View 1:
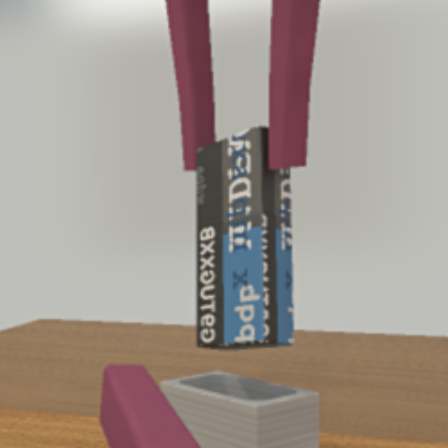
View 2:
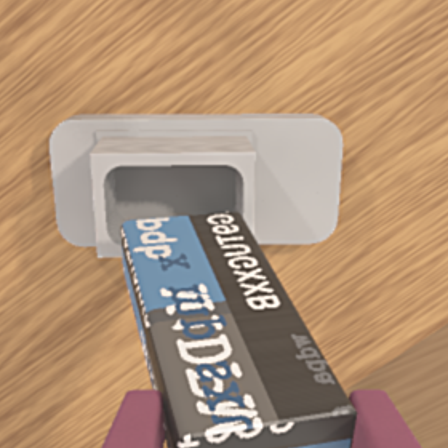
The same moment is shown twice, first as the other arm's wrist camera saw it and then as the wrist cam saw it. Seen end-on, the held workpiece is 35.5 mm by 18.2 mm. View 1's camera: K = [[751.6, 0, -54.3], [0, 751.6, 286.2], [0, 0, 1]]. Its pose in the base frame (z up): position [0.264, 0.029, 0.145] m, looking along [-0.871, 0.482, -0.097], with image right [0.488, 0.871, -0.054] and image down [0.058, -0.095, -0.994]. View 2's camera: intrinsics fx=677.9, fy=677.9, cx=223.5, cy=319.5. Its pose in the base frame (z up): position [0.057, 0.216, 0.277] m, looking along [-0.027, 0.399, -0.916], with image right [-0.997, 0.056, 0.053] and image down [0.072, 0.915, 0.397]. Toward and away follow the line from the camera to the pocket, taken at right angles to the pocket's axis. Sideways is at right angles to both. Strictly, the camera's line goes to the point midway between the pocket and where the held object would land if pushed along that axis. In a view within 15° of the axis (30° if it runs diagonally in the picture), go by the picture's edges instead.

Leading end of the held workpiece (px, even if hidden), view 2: [182, 243]
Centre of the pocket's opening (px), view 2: [174, 206]
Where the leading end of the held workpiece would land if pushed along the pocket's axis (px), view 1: [244, 382]
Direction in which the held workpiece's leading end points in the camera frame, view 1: [-0.06, 0.98, -0.17]

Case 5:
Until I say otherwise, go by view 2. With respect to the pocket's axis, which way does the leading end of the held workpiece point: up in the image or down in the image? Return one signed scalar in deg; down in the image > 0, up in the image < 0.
-12
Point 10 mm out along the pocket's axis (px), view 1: [235, 361]

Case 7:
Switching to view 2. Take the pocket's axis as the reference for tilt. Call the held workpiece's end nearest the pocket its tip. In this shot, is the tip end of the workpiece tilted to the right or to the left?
It's tilted to the left.

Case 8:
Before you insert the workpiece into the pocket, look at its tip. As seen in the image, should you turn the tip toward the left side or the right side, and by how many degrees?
The right side, 11 degrees
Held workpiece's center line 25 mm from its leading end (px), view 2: [201, 289]
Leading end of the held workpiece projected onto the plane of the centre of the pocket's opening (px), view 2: [182, 229]
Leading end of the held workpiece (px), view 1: [243, 346]
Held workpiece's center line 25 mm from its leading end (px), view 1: [242, 284]

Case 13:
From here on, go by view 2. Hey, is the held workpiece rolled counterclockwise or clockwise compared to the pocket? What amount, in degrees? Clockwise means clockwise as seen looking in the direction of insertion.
0°

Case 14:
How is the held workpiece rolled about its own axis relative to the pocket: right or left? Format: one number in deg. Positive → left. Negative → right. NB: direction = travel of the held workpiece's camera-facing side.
0
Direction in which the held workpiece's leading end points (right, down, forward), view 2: [-0.24, -0.57, 0.78]
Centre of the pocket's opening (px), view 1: [235, 386]

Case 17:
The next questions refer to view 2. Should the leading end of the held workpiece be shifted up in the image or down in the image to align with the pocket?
Up

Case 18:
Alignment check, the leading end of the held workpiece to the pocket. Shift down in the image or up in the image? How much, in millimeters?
7 mm up
